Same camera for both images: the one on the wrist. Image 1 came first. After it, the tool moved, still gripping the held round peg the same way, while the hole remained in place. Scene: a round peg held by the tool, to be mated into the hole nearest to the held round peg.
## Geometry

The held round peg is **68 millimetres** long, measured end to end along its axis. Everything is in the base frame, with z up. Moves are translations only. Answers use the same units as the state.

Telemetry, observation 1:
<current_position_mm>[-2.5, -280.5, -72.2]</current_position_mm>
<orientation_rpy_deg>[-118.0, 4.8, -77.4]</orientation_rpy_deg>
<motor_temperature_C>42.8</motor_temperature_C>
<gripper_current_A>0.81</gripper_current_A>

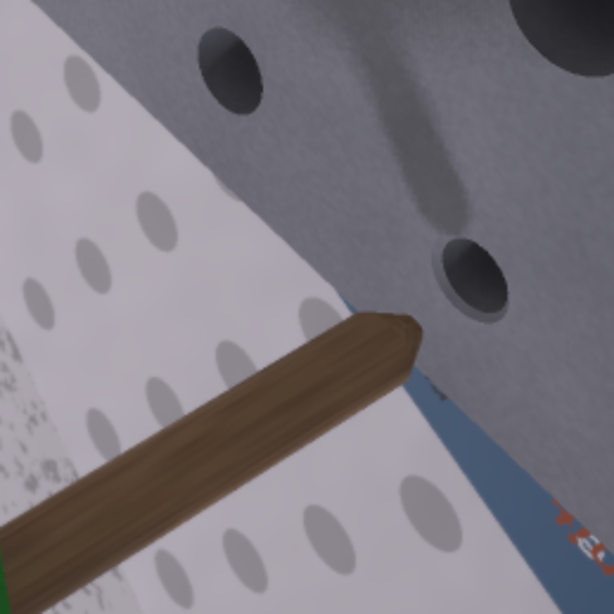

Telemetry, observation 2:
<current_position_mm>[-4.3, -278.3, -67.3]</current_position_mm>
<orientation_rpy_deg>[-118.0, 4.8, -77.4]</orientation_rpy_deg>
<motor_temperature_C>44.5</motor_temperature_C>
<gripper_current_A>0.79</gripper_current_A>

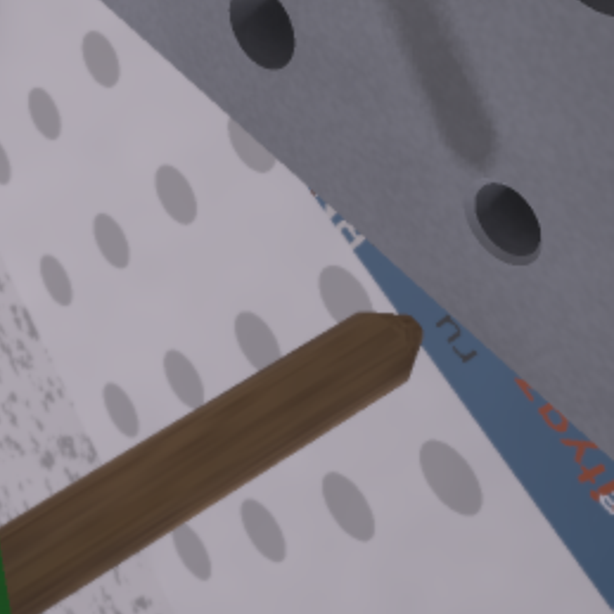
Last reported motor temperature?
44.5 C
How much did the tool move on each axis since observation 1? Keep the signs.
[-1.8, 2.2, 4.9]
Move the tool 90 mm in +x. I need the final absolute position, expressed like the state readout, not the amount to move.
[85.7, -278.3, -67.3]
